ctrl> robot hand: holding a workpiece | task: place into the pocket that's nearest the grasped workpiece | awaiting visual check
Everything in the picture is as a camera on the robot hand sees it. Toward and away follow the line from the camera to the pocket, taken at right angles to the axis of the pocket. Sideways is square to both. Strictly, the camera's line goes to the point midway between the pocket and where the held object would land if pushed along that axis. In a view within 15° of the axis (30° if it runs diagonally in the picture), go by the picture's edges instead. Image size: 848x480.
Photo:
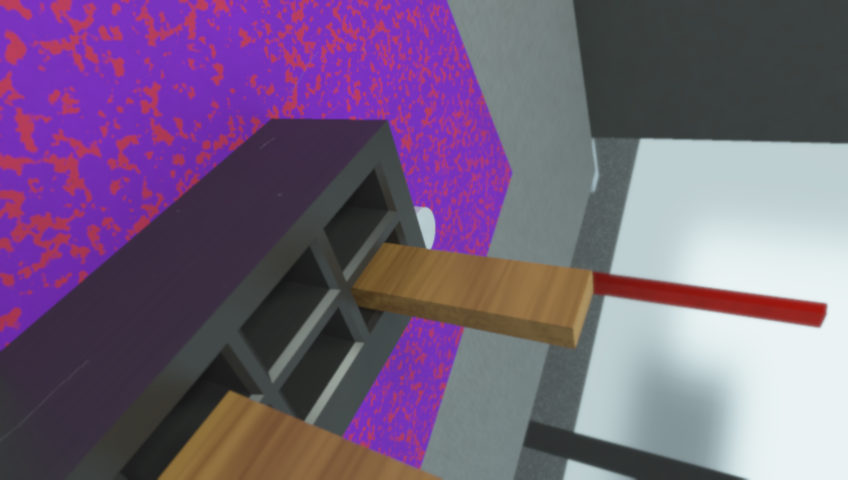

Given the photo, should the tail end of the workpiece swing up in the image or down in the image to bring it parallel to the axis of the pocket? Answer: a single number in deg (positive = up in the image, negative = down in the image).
3.0

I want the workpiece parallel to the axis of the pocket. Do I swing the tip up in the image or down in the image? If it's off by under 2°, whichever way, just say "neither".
down
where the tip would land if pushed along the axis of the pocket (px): (198, 440)
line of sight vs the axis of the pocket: 46.5°
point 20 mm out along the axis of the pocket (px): (272, 459)
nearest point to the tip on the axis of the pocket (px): (205, 433)

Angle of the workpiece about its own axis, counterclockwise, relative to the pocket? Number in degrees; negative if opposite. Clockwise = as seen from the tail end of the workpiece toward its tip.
0.9

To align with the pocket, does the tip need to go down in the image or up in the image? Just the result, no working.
up

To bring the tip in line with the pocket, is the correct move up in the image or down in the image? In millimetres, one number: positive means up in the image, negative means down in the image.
1.7
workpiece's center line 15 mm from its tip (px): (258, 469)
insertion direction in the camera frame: [-0.88, -0.11, 0.46]
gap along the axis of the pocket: 1.8 mm
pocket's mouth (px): (199, 431)
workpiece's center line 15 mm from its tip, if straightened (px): (259, 464)
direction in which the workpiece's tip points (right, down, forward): [-0.87, -0.17, 0.46]
